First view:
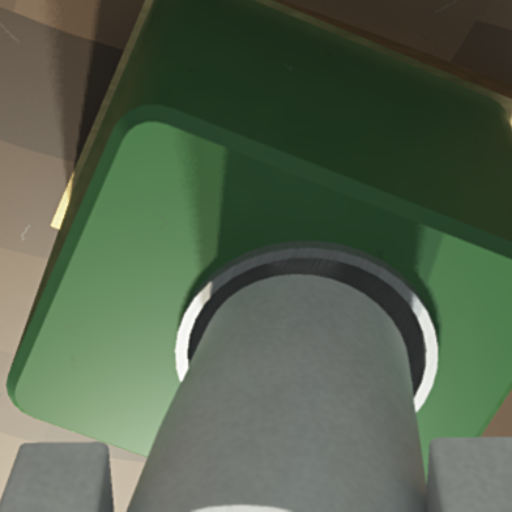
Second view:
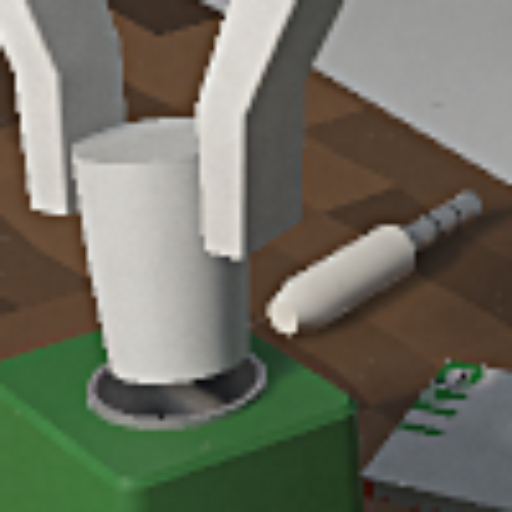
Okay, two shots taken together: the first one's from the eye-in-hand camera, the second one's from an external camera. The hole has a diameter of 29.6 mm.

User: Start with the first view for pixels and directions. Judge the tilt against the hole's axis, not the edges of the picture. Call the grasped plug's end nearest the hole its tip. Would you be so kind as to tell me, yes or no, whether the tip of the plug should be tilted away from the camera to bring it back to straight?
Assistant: No
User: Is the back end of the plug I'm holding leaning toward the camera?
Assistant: Yes.
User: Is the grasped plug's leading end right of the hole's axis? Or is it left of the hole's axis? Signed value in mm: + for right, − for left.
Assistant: -0.3
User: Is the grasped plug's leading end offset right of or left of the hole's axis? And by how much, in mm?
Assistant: Left, 0.3 mm
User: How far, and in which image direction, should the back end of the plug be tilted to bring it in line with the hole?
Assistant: 6° to the right
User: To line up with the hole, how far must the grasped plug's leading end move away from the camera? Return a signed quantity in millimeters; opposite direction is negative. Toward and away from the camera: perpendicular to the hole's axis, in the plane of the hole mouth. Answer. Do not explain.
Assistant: 1.8
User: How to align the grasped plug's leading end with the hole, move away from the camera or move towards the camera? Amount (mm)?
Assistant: Away, 1.8 mm
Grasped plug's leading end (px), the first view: x=304, y=365
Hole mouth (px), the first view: x=306, y=358
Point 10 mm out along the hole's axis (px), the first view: x=307, y=415
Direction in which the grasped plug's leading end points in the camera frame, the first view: [0.13, -0.33, 0.93]
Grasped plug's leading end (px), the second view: x=180, y=358
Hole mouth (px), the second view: x=176, y=380
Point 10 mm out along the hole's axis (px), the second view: x=173, y=329
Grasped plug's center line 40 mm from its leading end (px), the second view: x=156, y=143
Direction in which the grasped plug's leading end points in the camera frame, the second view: [0.09, 0.99, 0.13]
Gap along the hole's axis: 3.5 mm
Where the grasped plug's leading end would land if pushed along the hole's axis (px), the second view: x=181, y=376
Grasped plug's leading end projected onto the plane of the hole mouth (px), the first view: x=303, y=347
